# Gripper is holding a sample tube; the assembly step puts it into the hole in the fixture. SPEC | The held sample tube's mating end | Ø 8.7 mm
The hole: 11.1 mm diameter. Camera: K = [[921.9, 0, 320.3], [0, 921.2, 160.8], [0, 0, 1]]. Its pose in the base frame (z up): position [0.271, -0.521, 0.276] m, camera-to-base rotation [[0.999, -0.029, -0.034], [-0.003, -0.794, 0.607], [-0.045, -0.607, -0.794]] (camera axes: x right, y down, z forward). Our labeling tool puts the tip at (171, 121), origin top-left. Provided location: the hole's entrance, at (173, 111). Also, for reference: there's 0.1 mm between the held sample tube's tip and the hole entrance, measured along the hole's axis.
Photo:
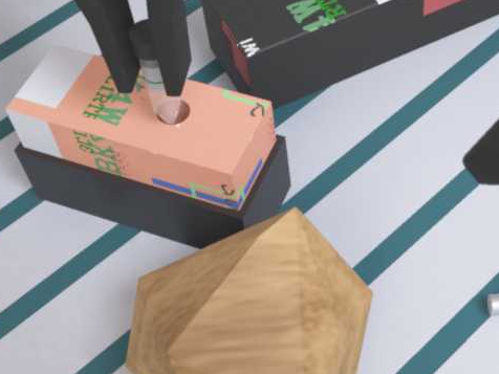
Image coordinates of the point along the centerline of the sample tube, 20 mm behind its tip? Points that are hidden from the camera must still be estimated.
(159, 79)

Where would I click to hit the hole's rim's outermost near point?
(176, 124)

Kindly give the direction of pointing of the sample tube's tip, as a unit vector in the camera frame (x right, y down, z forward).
[0.04, 0.61, 0.79]

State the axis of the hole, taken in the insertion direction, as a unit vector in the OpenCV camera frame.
[0.04, 0.61, 0.79]

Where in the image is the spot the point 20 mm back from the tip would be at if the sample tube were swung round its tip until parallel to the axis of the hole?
(159, 79)

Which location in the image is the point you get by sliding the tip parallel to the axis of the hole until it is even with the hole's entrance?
(171, 121)

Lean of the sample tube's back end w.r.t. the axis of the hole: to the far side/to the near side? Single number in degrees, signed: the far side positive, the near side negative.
0.0

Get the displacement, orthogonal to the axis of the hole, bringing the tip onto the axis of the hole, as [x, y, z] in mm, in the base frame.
[0.3, 4.2, 0.0]

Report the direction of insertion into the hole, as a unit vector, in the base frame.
[0.00, 0.00, -1.00]

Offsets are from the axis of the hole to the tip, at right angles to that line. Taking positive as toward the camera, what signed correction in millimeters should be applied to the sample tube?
-4 mm

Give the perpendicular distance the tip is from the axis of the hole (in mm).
4 mm
